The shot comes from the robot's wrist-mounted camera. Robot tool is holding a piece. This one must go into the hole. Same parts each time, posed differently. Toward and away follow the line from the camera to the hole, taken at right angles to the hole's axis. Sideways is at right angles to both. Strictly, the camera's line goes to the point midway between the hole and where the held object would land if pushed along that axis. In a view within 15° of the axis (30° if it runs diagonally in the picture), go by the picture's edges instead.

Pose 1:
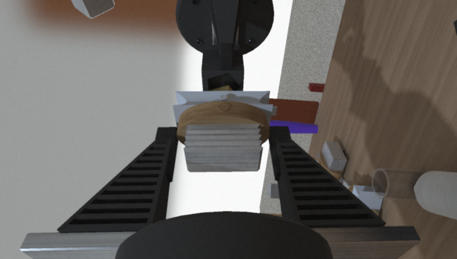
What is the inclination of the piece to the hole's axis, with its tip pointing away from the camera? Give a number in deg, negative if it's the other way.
0
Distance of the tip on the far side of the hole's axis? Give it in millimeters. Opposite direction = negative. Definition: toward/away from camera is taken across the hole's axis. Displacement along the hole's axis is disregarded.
0.0
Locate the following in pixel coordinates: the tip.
(223,97)
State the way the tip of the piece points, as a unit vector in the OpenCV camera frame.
[-0.03, -0.72, 0.69]

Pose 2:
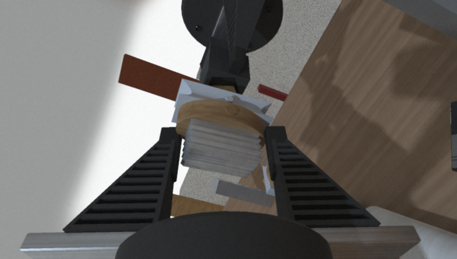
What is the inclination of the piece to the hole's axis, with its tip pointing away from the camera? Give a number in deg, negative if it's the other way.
0
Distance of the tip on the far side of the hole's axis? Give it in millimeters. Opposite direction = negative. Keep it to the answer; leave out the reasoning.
-0.1
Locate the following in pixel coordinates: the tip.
(222,96)
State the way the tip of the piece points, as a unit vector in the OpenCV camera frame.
[0.00, -0.77, 0.64]

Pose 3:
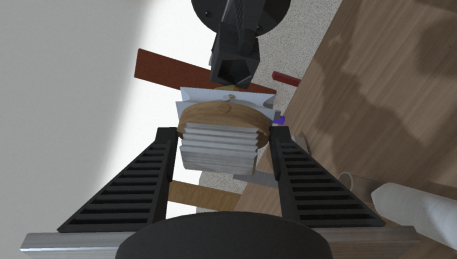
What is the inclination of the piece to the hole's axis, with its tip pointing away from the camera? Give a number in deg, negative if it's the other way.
3
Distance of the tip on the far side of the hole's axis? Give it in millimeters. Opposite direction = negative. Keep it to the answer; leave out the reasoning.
3.7
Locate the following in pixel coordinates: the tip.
(228,96)
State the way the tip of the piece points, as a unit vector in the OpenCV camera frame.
[0.10, -0.76, 0.65]

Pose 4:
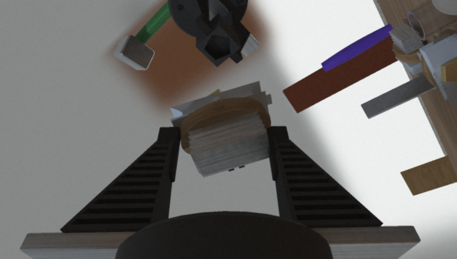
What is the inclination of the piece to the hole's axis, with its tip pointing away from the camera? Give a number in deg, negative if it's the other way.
5
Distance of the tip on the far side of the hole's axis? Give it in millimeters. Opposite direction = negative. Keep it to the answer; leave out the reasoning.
2.0
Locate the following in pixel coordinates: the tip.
(217,103)
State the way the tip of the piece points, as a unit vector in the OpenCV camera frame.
[-0.19, -0.60, 0.78]

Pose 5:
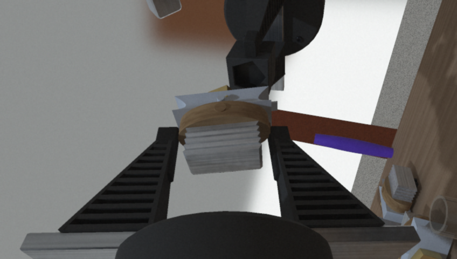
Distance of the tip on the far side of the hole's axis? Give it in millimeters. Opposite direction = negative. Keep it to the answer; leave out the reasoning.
10.1
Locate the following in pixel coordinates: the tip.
(223,97)
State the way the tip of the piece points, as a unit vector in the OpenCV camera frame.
[-0.03, -0.72, 0.69]
